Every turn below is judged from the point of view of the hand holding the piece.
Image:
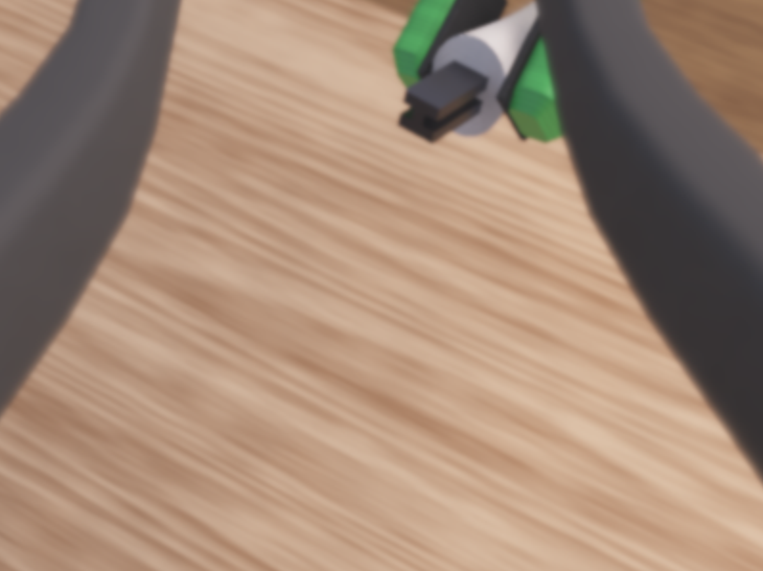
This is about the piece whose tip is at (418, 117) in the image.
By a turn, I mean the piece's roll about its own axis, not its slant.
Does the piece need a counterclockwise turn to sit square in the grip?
no

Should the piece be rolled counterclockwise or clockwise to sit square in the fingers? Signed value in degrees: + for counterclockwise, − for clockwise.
-10

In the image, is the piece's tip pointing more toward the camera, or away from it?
toward
